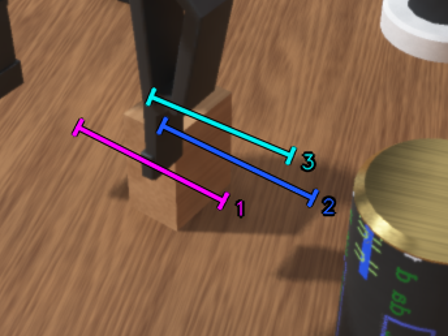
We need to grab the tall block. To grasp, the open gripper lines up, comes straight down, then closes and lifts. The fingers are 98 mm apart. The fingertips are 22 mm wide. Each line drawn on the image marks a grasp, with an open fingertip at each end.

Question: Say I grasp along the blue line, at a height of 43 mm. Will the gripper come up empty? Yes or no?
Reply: Yes
